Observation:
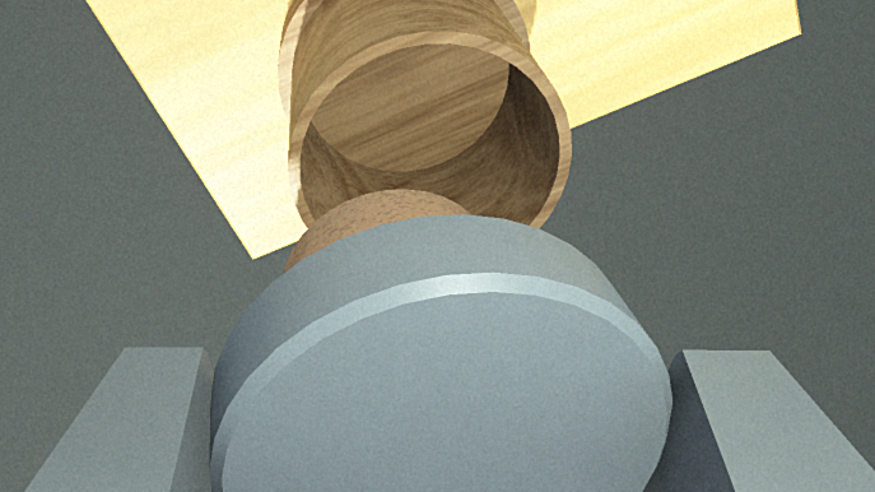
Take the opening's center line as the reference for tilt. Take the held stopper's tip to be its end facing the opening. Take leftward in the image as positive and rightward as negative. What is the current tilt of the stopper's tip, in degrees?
5°
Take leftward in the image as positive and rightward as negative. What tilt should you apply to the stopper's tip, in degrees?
-5°
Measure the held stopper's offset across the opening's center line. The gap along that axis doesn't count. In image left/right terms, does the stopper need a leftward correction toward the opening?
No
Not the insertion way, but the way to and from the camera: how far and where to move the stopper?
10.1 mm closer to the camera
